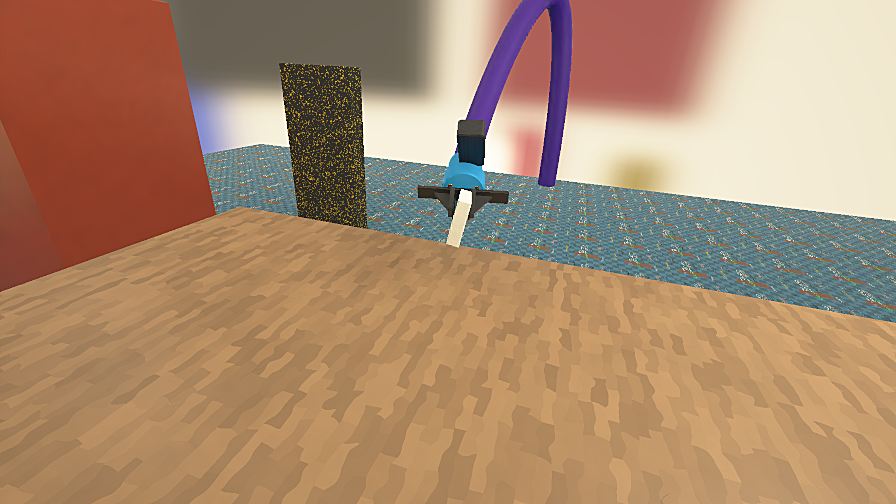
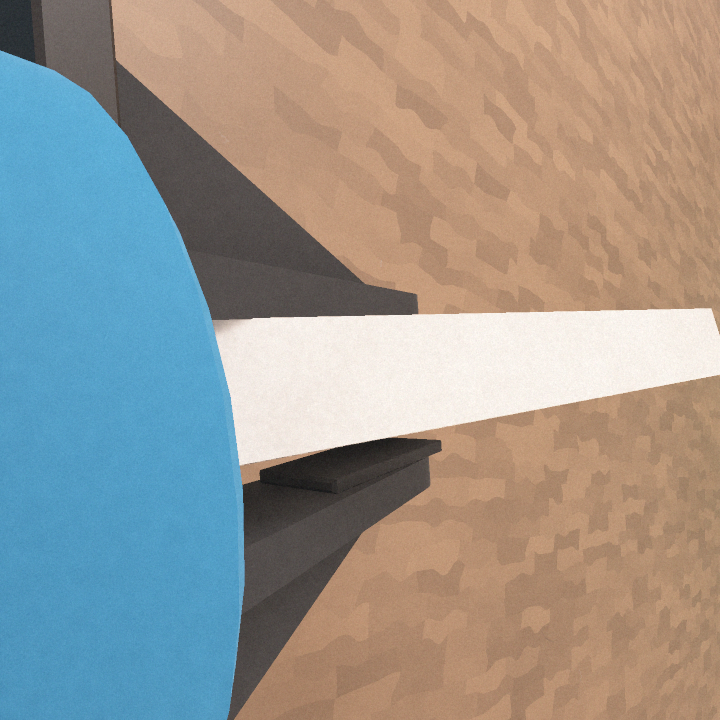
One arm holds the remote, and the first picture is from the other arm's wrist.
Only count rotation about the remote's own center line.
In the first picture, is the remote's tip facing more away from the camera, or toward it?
toward
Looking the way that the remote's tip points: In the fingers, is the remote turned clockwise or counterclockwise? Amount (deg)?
counterclockwise, 12 degrees
